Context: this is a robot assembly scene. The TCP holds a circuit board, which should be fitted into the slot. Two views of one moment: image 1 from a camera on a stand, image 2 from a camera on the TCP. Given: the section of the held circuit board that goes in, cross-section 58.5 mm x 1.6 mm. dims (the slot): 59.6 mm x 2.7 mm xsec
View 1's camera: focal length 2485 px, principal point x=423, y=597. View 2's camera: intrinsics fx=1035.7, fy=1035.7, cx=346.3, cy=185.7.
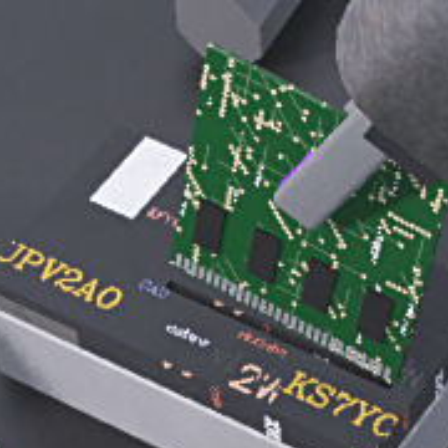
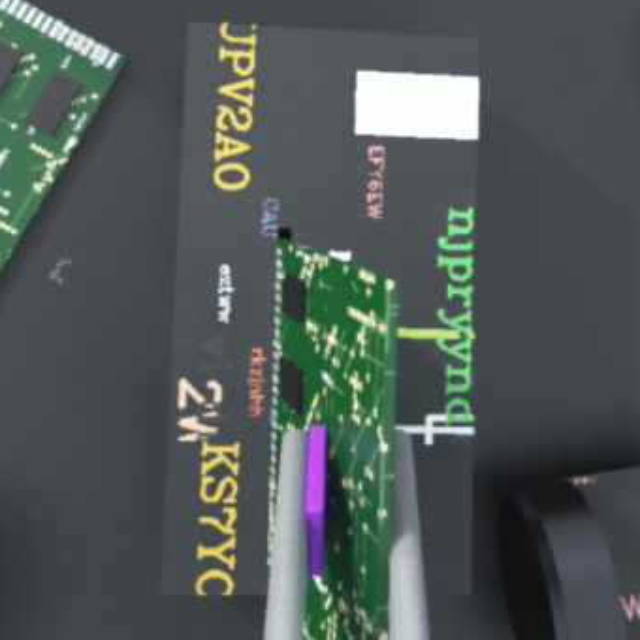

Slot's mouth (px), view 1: x=278, y=334
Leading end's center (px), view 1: x=283, y=321
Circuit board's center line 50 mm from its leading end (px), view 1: x=321, y=151
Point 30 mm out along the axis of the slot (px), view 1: x=271, y=242
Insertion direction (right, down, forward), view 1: [0.00, 0.57, 0.82]
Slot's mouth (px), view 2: x=279, y=391
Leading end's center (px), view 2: x=276, y=405
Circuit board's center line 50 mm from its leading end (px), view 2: x=357, y=494
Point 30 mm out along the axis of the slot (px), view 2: x=287, y=406
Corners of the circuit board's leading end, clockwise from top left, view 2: x=276, y=244, x=285, y=244, x=276, y=565, x=267, y=566
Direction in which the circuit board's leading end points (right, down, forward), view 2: [-0.27, -0.03, 0.96]
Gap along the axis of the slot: 6 mm
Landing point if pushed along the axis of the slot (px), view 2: x=275, y=402
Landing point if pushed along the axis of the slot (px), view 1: x=284, y=339
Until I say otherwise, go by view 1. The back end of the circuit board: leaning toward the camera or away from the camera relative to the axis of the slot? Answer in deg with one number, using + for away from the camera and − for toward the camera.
4
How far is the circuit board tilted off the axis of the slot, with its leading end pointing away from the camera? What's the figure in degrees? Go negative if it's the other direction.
-4
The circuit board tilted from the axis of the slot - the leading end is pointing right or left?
Left
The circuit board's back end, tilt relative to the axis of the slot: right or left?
Right
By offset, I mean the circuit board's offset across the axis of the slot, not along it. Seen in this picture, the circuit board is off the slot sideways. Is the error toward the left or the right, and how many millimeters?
Toward the right, 1 mm
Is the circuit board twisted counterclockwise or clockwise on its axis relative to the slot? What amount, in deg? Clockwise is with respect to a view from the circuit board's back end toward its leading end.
Counterclockwise, 1 degree
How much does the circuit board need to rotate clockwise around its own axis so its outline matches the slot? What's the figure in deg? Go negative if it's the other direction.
1
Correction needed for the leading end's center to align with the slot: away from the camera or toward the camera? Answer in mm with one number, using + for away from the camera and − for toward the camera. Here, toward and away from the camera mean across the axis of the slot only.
2
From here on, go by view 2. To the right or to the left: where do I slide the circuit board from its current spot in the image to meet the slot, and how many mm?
To the right, 1 mm
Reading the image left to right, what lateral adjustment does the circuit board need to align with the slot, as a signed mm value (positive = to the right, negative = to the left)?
+1 mm
